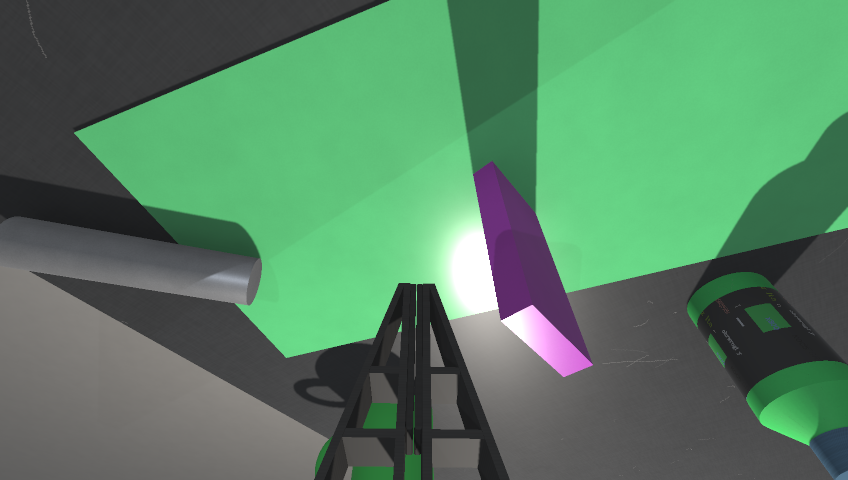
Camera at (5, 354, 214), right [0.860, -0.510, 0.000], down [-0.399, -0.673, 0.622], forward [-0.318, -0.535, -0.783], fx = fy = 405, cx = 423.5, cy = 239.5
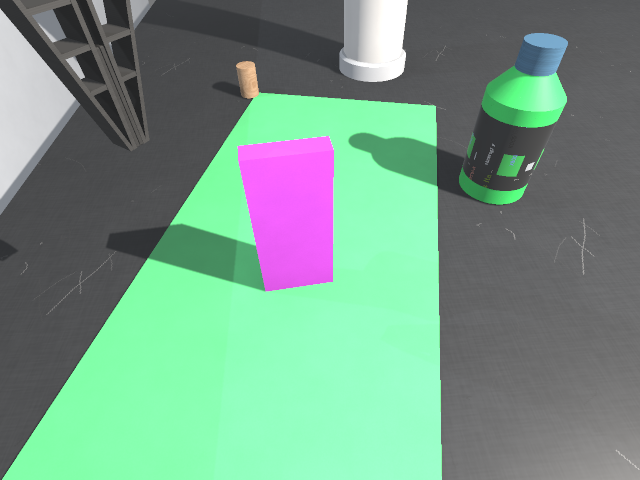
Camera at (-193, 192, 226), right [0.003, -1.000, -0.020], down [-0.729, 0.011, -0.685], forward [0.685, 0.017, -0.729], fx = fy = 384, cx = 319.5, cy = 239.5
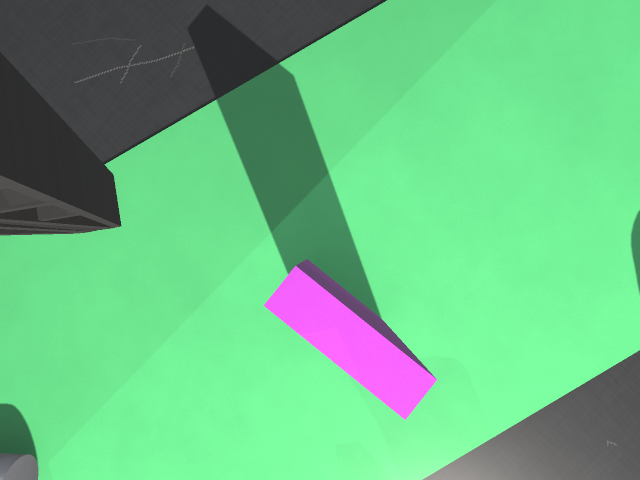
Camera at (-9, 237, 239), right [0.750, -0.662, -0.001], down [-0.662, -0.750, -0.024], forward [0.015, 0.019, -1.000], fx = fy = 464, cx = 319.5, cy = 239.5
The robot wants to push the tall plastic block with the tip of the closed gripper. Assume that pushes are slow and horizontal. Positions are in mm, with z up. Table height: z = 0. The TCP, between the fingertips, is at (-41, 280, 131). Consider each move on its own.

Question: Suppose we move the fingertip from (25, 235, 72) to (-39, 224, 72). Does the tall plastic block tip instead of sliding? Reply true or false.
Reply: true

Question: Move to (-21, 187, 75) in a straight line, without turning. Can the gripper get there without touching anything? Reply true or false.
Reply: false
